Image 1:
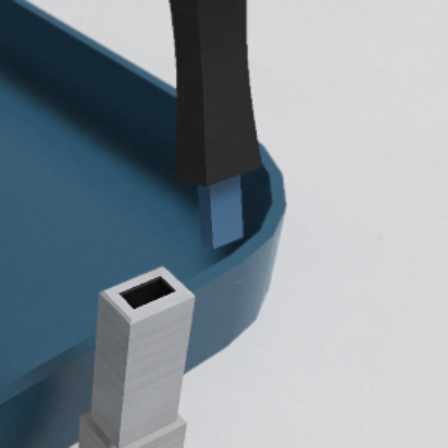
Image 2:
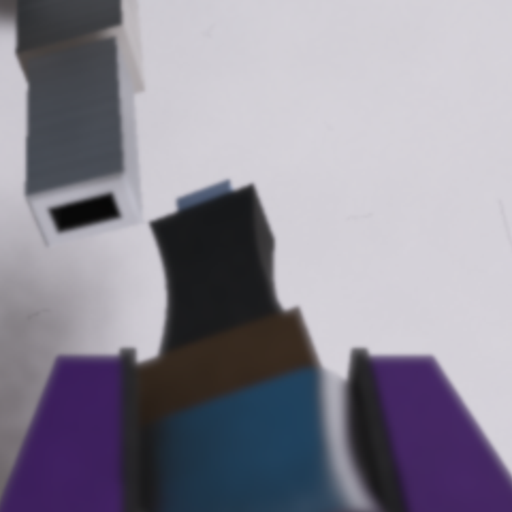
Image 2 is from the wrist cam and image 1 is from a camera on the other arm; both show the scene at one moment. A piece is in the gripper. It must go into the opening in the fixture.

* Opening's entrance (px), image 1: (147, 292)
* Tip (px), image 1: (222, 241)
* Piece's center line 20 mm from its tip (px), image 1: (213, 90)
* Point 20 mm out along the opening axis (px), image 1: (161, 162)
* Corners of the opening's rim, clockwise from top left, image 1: (121, 293), (160, 277), (173, 290), (134, 307)
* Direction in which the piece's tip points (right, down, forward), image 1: [0.12, 0.92, 0.37]
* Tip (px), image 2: (206, 198)
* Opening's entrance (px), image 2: (84, 213)
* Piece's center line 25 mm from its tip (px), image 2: (222, 298)
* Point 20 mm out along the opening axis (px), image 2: (88, 358)
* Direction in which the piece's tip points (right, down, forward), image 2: [0.01, -0.38, 0.93]
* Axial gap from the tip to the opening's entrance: 3 mm
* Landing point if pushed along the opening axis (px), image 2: (203, 179)
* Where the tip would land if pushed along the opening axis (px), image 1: (219, 258)
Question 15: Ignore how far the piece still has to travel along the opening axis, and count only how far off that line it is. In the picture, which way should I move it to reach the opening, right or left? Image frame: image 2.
left
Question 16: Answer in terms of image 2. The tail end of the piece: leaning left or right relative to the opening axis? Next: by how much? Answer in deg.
1° left
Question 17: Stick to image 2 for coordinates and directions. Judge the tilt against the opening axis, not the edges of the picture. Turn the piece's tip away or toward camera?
toward
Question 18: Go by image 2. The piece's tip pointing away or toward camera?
away
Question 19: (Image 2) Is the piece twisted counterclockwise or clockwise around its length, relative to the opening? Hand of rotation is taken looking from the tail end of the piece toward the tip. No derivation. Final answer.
Counterclockwise
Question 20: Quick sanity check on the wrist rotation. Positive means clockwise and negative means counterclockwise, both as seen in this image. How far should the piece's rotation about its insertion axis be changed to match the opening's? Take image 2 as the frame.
5°
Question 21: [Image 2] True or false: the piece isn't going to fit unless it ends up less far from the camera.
False
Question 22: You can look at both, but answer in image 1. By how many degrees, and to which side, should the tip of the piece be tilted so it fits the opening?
11° to the left
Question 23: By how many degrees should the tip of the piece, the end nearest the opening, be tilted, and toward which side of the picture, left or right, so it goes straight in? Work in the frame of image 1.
11° to the left
